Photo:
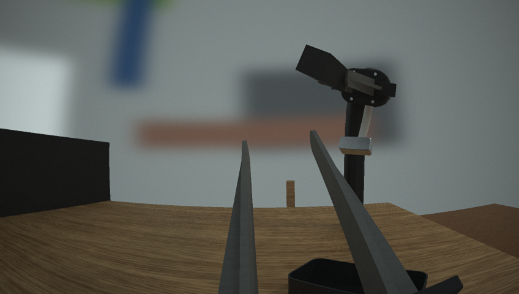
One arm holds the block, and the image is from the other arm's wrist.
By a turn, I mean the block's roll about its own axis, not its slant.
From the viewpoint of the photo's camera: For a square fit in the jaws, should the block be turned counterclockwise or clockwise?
counterclockwise
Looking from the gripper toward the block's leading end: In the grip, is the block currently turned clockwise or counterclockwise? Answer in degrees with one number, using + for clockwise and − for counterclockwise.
-18
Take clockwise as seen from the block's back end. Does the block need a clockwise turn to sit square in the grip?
yes
